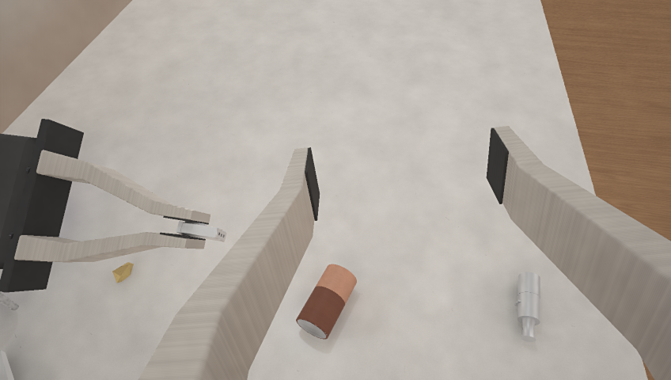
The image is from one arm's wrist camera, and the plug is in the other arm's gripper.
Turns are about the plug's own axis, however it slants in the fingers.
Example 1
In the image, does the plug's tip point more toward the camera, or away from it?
Toward
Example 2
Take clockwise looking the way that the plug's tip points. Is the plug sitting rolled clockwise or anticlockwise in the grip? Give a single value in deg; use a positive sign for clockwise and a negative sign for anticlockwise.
-8.6
